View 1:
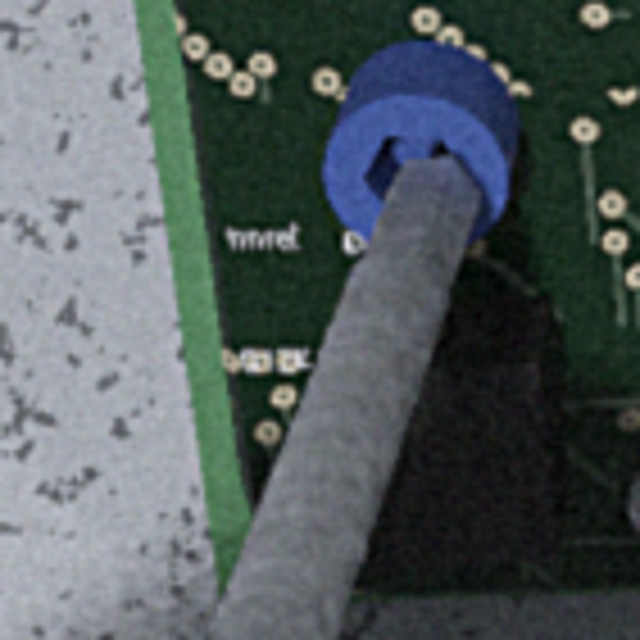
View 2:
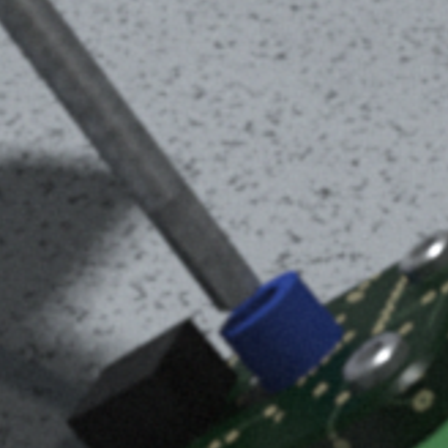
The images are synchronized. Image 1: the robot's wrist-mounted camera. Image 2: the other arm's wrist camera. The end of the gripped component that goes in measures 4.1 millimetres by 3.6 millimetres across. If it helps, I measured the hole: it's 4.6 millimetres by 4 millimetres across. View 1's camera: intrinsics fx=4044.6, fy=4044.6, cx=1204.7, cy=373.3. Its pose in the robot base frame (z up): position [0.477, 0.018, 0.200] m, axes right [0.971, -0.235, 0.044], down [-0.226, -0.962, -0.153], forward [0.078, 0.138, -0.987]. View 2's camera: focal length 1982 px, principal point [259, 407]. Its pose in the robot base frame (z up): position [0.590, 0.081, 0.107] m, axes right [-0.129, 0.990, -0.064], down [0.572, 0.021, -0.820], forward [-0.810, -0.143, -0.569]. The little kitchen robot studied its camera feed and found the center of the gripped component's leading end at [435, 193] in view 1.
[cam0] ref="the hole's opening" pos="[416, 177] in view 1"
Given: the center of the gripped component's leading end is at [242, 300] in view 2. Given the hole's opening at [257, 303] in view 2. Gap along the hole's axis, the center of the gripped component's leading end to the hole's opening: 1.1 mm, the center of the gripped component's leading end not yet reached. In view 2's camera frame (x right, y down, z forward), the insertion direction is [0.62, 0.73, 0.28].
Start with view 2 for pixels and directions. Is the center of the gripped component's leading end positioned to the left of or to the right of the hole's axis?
left
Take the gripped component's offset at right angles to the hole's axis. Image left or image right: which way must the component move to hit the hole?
Image right
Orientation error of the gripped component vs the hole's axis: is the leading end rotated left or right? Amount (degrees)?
3° left
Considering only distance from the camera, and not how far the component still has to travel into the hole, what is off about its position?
It is too close to the camera
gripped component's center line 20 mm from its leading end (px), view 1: [358, 402]
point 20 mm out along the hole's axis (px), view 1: [359, 395]
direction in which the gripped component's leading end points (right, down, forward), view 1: [-0.02, -0.45, 0.89]
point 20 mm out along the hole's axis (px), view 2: [93, 105]
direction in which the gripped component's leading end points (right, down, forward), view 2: [0.59, 0.77, 0.26]
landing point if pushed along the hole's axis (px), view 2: [251, 310]
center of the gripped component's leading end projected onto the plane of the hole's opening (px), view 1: [437, 182]
